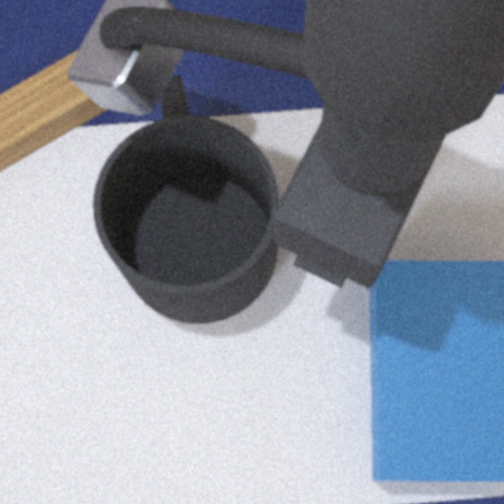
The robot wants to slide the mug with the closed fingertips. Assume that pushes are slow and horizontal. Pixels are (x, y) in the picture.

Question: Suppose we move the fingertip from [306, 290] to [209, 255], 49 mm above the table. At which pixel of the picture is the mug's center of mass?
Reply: [193, 219]

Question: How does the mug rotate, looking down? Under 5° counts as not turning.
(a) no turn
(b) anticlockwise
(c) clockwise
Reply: c
